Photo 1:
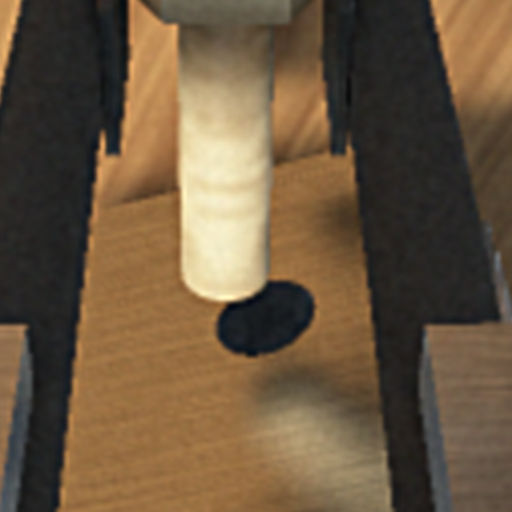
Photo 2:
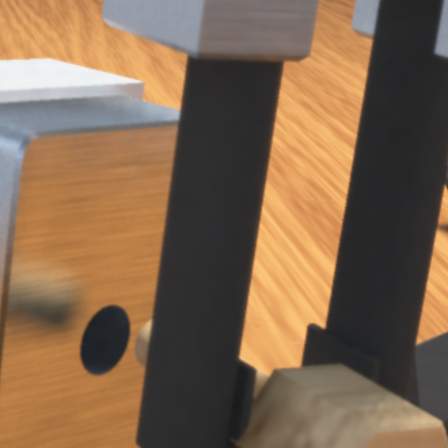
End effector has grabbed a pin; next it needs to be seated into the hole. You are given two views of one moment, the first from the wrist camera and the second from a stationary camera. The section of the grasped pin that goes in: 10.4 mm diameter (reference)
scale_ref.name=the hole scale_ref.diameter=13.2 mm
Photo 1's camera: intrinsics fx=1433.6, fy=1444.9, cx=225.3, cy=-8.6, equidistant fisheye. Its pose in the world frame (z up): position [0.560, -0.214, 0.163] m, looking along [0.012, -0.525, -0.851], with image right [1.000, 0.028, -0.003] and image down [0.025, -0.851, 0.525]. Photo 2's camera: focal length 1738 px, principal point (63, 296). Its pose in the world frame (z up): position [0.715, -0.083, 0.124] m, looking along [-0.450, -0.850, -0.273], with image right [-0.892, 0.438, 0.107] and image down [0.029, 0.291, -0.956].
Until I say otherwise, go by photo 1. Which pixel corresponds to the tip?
(225, 277)
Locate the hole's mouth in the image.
(265, 317)
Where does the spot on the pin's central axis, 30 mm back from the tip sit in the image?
(225, 70)
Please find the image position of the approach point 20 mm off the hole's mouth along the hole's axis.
(215, 202)
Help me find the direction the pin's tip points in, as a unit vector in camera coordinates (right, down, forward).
[0.00, 0.86, 0.51]
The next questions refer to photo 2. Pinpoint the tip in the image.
(157, 341)
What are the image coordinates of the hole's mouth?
(105, 340)
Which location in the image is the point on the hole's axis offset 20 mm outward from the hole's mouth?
(190, 372)
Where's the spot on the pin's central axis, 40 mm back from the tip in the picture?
(286, 425)
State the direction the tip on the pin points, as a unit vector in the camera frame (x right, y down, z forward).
[-0.46, -0.31, 0.83]
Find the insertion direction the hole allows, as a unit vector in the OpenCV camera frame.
[-0.71, -0.26, 0.65]
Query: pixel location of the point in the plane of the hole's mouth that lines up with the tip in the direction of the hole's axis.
(114, 325)
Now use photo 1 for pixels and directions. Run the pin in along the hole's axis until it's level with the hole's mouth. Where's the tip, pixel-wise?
(251, 335)
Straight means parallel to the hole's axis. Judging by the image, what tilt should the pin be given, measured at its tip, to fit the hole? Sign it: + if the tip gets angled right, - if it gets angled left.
18°
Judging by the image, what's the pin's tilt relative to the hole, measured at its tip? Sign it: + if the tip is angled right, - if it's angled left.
-18°
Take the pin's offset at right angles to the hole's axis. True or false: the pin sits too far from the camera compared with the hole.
False
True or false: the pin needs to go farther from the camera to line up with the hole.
True
